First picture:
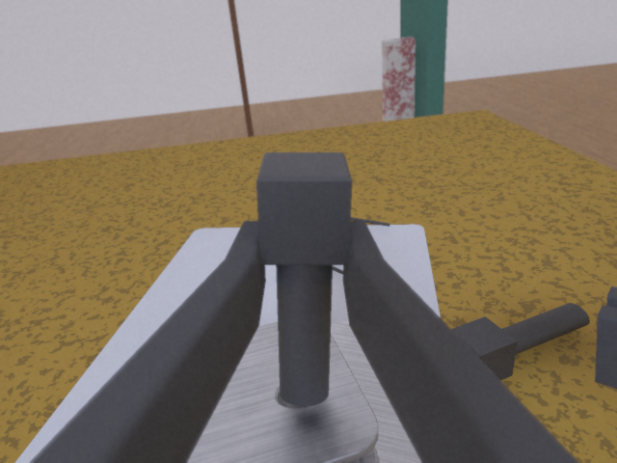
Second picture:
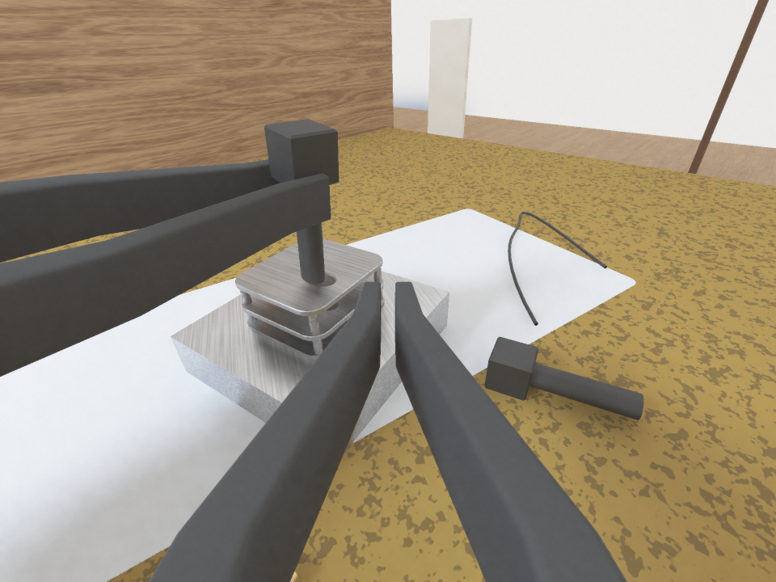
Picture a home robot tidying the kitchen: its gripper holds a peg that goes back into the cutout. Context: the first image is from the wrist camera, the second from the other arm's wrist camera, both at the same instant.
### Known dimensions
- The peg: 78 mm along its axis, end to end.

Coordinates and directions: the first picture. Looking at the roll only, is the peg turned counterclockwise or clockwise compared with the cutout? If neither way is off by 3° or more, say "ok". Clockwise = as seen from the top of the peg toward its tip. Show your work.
Across its tip, its midline runs from (280, 392) to (328, 392)
Matched to the cutout, that would run from (280, 397) to (327, 387)
So it's rolled about 16° clockwise
=> Clockwise
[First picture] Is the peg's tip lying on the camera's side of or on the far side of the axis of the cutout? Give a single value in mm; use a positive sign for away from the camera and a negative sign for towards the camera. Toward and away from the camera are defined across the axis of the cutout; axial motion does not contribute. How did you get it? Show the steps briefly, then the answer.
The first picture: tip at (304, 392), cutout at (301, 390)
The second picture: tip at (313, 276), cutout at (321, 279)
Let g be the gap along the axis, d the offset away from the first picture's camera, and s the offset to the right in the first picture
s ≈ 0.8 mm
In the first picture it looks -0.7 mm out along the axis: 0.7 g + 0.71 d = -0.7
In the second picture it looks -4.2 mm across the axis (right is positive): 0.83 d + 0.56 s = -4.2
Solving: g = 4.7 mm, d = -5.6 mm
=> -5.6
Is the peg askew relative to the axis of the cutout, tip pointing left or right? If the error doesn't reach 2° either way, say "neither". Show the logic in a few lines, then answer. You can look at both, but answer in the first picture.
Tip at (304, 392)
50 mm back along its center line: (304, 259)
If it were straight, that would be at (288, 262)
The difference has a component of 16.6 px right
At about 3.54 px/mm, that's 16.6 / 3.54 = 4.7 mm
Its top leans asin(4.7 / 50) = 5° that way, so its tip points left
=> Left
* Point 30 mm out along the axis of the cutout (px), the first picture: (292, 321)
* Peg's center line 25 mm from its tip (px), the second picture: (309, 236)
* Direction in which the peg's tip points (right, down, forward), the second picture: [-0.05, 0.80, 0.60]
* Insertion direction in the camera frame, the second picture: [0.03, 0.83, 0.55]
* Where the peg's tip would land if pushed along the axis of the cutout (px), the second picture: (314, 283)
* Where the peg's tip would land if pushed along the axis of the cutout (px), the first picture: (305, 403)
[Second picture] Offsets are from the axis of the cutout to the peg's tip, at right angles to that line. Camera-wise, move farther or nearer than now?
Farther
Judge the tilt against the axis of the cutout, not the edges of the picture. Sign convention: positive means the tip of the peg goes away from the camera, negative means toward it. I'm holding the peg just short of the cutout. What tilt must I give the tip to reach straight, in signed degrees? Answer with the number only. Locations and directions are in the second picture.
-4
